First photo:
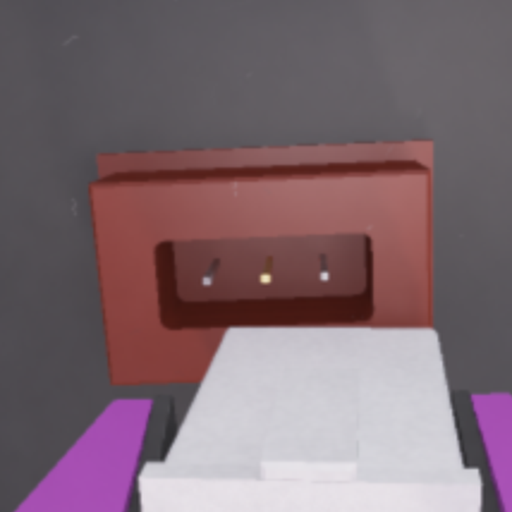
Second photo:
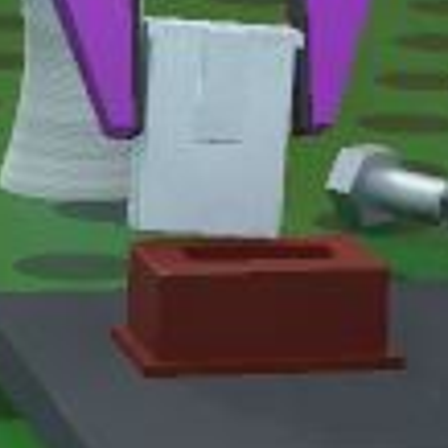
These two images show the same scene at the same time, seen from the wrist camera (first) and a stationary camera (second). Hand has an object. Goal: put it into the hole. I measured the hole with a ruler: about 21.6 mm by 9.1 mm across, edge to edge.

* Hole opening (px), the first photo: (264, 282)
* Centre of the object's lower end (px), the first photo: (331, 366)
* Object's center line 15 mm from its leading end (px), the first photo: (322, 436)
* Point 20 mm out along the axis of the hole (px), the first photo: (252, 338)
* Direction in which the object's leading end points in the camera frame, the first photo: [0.07, -0.34, 0.94]
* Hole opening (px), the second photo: (258, 252)
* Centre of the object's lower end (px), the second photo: (202, 231)
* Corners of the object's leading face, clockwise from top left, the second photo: (125, 223), (268, 231), (280, 240), (136, 231)
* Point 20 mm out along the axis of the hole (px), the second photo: (262, 114)
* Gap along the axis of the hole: 1.2 mm
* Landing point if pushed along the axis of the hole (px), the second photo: (202, 240)
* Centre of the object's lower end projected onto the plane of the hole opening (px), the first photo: (330, 362)

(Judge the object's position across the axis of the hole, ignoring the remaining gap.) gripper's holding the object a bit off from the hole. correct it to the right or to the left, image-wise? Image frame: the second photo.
to the right

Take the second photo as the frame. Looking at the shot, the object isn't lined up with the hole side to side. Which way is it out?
Left

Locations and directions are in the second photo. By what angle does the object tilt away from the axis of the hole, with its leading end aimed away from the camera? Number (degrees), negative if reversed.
-5

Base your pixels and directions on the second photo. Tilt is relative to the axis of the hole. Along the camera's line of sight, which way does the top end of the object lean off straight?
Away from the camera

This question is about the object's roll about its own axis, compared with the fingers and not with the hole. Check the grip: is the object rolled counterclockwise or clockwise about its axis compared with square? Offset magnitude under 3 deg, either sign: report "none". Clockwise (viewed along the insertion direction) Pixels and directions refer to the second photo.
none

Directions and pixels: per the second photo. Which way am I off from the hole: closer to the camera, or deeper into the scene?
Deeper into the scene.

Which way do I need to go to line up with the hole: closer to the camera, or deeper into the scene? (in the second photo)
Closer to the camera.

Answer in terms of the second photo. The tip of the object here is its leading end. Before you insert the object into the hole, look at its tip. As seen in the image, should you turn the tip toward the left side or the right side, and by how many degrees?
The right side, 3 degrees

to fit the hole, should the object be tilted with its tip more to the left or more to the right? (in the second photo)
right
